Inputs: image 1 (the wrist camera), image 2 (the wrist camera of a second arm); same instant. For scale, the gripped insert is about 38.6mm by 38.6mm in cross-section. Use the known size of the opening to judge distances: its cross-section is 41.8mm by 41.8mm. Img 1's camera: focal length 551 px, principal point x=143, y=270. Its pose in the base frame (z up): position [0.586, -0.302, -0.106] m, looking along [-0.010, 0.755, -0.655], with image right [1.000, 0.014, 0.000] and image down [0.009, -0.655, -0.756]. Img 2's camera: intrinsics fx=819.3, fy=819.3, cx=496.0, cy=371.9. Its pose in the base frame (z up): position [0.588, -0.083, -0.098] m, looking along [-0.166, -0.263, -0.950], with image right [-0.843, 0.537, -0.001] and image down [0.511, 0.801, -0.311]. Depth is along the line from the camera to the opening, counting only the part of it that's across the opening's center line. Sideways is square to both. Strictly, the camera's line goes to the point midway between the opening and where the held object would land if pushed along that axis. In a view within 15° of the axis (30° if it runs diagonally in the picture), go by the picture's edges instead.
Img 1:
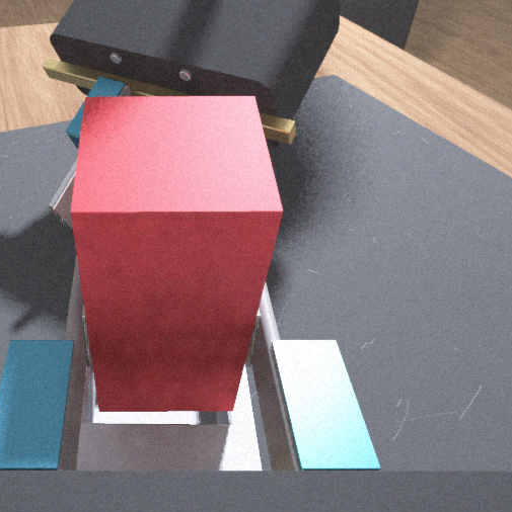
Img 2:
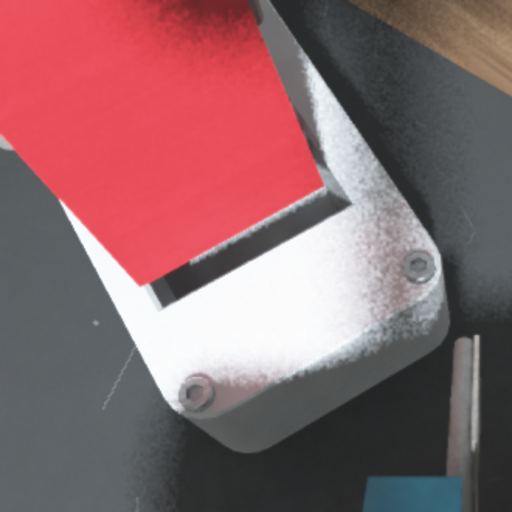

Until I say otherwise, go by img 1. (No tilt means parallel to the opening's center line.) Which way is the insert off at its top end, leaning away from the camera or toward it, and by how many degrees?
Toward the camera, 7.8°
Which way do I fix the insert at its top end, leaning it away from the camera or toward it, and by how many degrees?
Away from the camera, 7.8°
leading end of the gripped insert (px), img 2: x=192, y=168
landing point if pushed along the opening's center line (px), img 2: x=200, y=180
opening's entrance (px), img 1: x=156, y=364
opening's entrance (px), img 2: x=210, y=173
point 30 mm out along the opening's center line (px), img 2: x=150, y=75
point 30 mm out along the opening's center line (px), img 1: x=157, y=296
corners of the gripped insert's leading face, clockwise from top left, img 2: x=67, y=152, x=239, y=64, x=324, y=186, x=139, y=287
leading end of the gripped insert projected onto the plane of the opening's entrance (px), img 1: x=163, y=363
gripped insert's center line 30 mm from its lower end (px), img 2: x=117, y=49
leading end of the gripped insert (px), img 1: x=164, y=354
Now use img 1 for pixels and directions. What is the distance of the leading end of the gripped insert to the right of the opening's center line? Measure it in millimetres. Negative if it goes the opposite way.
2
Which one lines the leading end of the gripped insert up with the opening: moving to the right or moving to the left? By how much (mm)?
left, 2 mm
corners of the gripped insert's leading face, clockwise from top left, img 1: x=105, y=305, x=220, y=305, x=233, y=411, x=99, y=411
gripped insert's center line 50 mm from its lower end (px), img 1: x=168, y=243
